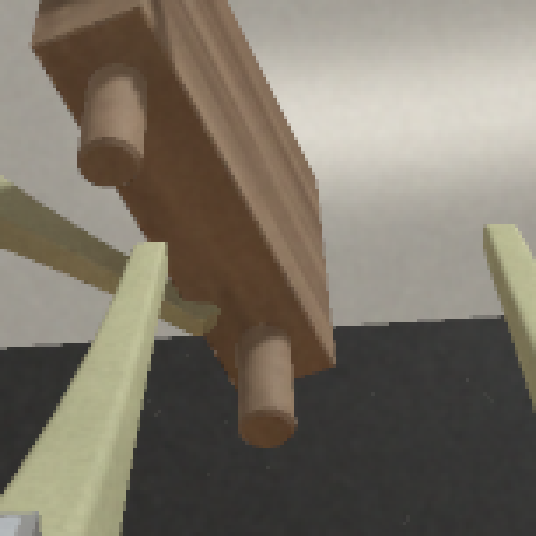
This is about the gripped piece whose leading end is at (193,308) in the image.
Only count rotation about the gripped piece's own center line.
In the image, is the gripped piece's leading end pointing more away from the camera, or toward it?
Toward
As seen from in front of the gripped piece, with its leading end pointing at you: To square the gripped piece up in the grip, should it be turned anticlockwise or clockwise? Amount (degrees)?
Clockwise, 29°
